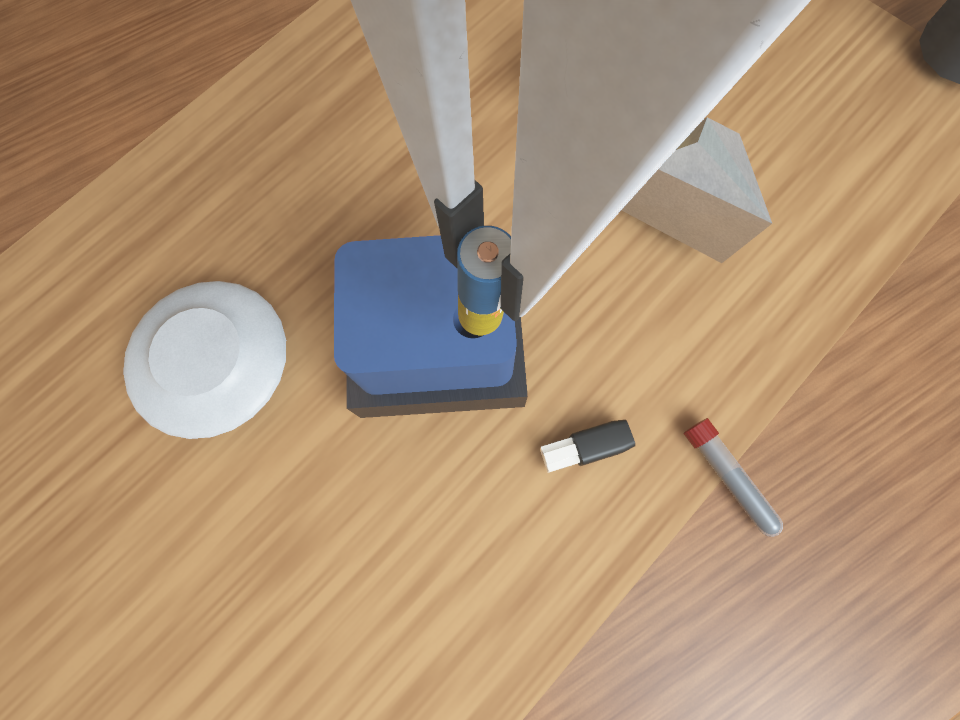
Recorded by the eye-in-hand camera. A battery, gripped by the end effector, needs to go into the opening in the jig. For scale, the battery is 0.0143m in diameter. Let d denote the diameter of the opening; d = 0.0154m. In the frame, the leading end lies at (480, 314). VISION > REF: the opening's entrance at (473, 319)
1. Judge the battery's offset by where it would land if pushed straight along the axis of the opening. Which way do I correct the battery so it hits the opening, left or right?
left

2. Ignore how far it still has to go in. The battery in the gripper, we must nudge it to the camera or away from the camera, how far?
Away from the camera, 9 mm.

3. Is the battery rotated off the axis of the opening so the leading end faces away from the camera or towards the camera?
away

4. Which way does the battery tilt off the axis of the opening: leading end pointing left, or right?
left

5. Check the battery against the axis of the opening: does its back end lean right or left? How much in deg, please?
right, 3 degrees

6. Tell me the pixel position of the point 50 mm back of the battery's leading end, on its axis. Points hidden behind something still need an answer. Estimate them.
(487, 253)

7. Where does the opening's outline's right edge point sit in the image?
(493, 317)

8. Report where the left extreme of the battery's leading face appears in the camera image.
(458, 315)

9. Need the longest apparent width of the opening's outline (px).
41 px

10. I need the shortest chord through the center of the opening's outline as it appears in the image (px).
38 px

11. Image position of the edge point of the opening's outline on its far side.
(471, 300)

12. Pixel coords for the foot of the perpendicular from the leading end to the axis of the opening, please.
(469, 288)

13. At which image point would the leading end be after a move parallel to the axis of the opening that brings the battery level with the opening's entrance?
(482, 341)
